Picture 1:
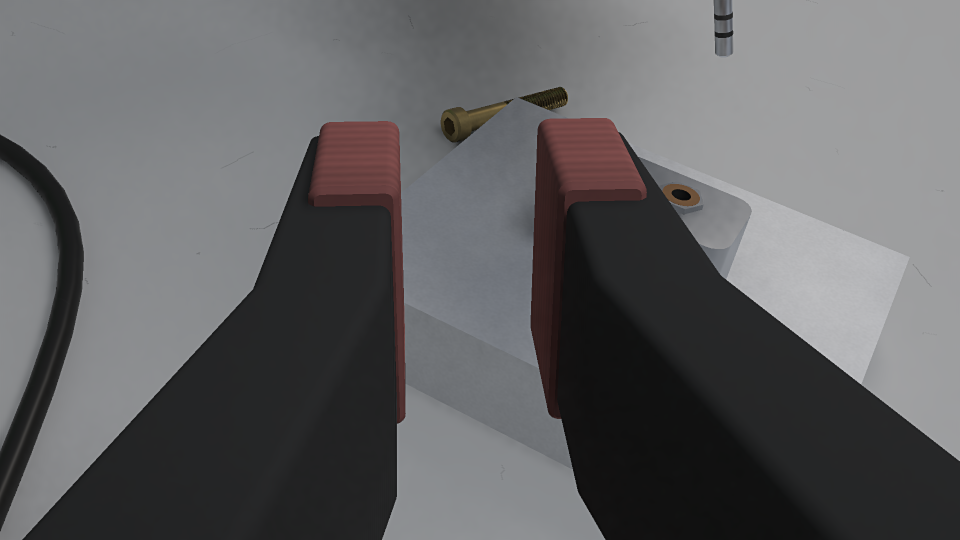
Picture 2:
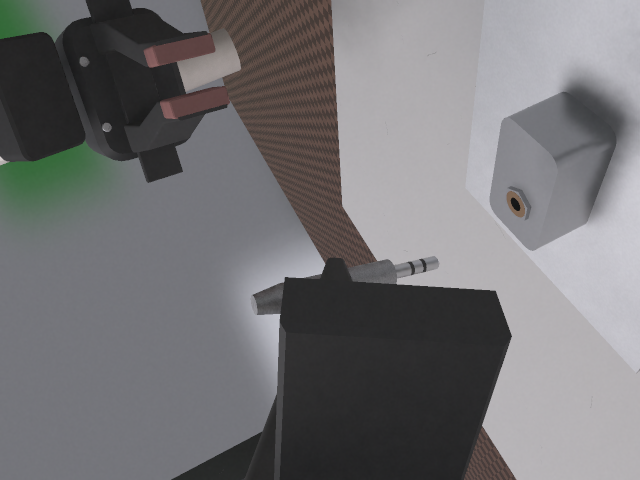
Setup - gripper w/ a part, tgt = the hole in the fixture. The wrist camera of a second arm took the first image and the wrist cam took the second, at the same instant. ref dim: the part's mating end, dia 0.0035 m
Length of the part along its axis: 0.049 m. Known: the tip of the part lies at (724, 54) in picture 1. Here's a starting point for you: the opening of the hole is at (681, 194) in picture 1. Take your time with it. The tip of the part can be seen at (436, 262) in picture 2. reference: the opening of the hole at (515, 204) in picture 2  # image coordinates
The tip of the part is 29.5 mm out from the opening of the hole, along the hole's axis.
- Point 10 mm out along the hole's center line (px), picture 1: (694, 154)
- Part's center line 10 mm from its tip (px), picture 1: (723, 5)
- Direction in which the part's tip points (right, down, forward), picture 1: [0.14, 0.83, 0.54]
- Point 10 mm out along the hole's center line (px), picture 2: (485, 219)
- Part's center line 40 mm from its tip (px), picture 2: (292, 296)
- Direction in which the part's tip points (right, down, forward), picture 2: [0.91, -0.18, 0.38]
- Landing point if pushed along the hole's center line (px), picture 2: (530, 215)
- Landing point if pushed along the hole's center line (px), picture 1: (683, 179)

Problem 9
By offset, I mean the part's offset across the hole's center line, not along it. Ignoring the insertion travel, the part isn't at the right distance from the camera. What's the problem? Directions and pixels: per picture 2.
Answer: It's too close to the camera.

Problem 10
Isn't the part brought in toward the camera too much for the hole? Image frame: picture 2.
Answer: Yes

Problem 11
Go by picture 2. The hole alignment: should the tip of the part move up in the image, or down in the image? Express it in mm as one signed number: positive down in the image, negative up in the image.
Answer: -4.4

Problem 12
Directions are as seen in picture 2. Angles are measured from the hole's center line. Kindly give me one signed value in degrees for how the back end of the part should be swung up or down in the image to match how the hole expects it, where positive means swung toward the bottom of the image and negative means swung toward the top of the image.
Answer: +12°

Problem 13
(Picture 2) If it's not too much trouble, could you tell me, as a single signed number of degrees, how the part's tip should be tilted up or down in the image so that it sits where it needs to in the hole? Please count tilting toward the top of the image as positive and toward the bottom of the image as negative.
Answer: +12°

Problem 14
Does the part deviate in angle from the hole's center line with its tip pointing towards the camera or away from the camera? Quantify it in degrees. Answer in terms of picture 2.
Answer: Away, 14°

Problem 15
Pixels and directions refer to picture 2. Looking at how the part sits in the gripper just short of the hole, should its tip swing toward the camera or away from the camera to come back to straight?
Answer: Its tip should swing 14° toward the camera.

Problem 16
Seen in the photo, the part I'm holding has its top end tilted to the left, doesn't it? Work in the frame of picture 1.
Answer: Yes

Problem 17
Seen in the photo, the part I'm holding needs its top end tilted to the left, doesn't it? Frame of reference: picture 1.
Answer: No

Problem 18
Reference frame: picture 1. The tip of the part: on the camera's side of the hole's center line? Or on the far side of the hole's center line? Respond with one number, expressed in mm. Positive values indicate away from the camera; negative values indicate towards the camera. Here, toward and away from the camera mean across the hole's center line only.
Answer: 6.2

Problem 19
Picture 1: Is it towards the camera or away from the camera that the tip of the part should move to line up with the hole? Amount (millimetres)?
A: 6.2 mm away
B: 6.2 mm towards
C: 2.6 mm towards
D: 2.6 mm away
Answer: B
